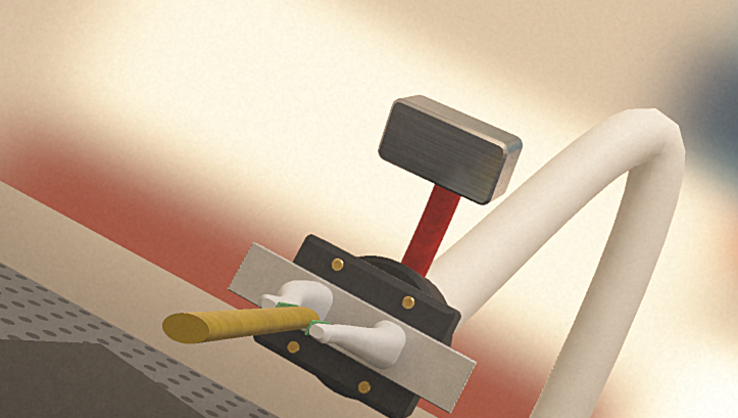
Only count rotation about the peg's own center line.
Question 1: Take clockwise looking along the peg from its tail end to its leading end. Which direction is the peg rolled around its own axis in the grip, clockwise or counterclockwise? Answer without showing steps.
Clockwise
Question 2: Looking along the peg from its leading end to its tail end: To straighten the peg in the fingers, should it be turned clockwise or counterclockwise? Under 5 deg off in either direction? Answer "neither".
Clockwise
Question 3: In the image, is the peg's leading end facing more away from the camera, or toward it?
Toward
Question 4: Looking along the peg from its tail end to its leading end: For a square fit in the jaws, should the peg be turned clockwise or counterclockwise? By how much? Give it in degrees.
18 deg counterclockwise
